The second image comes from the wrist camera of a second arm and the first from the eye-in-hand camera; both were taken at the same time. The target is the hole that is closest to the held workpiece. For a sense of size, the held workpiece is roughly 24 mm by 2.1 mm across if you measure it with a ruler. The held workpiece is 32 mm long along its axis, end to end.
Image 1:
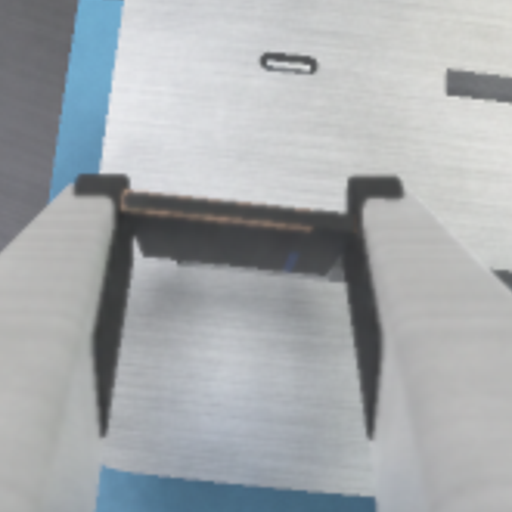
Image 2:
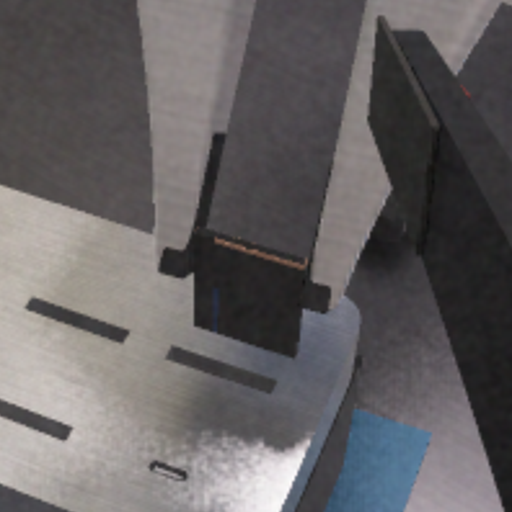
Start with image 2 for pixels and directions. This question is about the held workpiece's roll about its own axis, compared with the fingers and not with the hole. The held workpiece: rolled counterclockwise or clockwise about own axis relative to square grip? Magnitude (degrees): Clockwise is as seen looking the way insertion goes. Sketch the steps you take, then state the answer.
Across its bottom, its midline runs from (195, 323) to (296, 356)
Square in the fingers, that would run from (193, 327) to (298, 352)
So it's rolled about 6° clockwise
Answer: Clockwise, 6 degrees
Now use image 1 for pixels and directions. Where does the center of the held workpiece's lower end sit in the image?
(234, 258)
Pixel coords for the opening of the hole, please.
(269, 260)
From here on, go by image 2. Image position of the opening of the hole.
(220, 369)
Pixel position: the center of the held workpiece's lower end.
(245, 339)
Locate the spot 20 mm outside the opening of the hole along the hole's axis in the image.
(222, 316)
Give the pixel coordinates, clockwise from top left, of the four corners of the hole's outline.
(172, 345), (277, 380), (271, 394), (164, 358)
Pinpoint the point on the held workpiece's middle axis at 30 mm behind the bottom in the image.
(250, 252)
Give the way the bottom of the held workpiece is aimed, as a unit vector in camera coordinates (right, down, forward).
[0.02, 0.75, 0.66]
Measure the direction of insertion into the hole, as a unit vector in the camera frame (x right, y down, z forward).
[0.02, 0.75, 0.66]
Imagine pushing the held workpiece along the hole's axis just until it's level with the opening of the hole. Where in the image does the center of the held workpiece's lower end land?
(244, 369)
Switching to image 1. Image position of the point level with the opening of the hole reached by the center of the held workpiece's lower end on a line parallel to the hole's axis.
(233, 271)
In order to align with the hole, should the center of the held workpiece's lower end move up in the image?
Yes
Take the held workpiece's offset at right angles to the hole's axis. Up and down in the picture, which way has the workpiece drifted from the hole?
Down
